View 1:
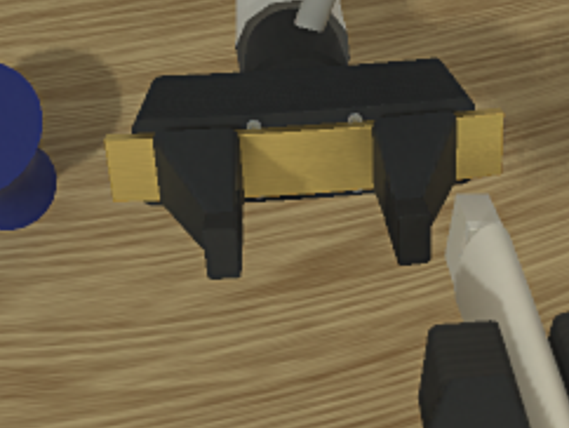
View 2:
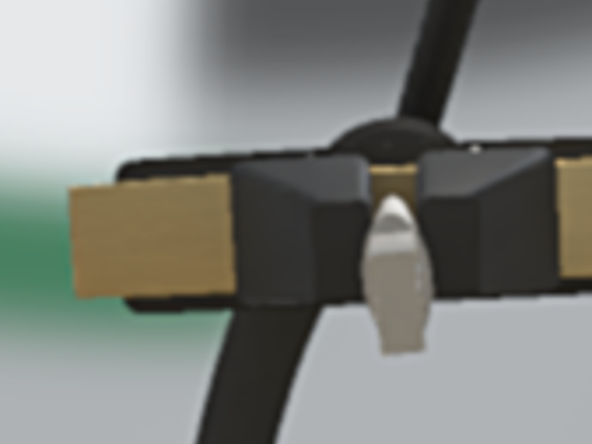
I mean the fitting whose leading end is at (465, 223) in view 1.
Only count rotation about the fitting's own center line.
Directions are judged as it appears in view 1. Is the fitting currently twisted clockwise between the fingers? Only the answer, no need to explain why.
Yes

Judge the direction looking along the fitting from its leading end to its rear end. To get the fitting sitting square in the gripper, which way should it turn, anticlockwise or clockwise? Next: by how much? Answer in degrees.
Clockwise, 4°

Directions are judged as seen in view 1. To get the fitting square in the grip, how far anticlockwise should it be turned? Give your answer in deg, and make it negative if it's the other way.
4
